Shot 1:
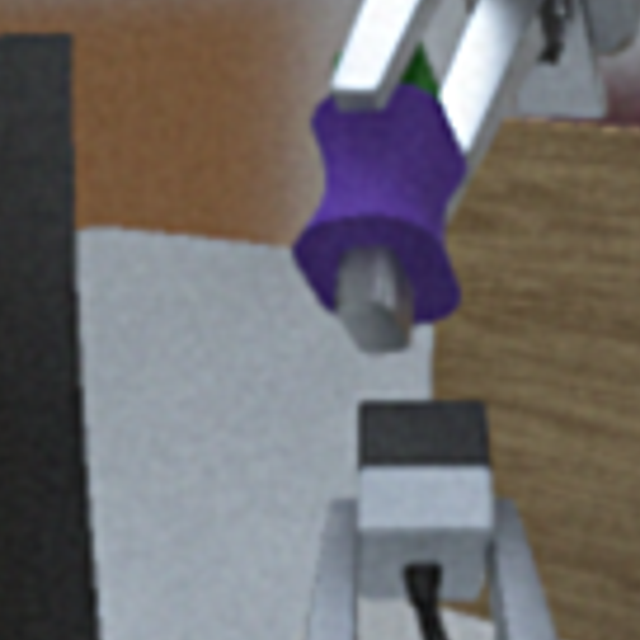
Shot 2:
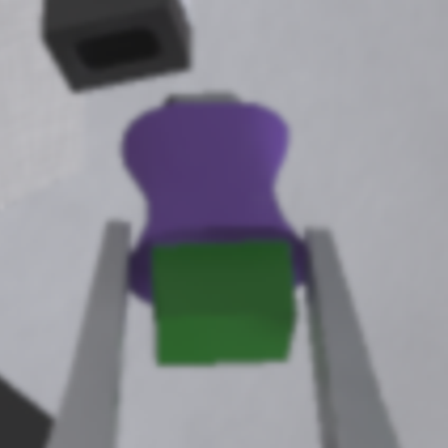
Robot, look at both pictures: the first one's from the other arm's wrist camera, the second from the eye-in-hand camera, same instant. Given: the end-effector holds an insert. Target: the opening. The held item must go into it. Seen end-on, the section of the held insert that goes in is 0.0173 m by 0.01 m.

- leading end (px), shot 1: [373, 329]
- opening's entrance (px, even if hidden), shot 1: [419, 444]
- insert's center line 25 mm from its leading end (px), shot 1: [384, 212]
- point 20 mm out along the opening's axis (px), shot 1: [416, 350]
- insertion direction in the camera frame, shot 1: [0.00, 0.89, -0.46]
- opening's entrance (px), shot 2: [117, 52]
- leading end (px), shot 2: [201, 108]
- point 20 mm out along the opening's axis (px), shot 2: [115, 126]
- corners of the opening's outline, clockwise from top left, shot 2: [69, 44], [150, 27], [164, 59], [86, 75]
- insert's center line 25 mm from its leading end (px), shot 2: [211, 202]
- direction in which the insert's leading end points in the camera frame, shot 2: [-0.06, -0.80, 0.60]
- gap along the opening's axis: 13.1 mm
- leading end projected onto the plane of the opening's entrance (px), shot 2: [199, 61]
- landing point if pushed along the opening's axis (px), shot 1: [373, 394]

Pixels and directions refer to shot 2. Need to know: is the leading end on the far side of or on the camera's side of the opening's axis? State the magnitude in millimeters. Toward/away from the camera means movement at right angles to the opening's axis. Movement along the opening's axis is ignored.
3.3 mm to the far side

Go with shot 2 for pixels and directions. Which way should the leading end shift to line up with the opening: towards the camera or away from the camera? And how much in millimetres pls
3.3 mm towards

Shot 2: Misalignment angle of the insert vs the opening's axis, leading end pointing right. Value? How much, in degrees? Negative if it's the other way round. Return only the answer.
-3

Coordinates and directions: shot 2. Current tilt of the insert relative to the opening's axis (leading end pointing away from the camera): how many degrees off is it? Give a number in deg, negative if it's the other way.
6

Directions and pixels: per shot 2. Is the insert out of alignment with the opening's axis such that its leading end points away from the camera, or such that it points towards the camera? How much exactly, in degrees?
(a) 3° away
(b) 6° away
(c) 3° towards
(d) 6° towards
b

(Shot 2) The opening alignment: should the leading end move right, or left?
left

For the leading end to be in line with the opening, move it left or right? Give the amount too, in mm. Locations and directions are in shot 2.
17.7 mm left

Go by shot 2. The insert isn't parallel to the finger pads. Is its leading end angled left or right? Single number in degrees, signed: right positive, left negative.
-5

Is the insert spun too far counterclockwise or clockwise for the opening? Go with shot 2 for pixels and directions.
Clockwise

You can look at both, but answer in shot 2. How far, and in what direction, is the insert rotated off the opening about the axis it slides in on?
18 degrees clockwise

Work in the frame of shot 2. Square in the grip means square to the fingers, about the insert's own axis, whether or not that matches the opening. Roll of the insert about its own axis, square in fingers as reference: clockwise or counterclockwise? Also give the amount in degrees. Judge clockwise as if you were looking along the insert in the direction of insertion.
0°

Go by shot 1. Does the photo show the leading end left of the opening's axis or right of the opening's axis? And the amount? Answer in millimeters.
7.5 mm left
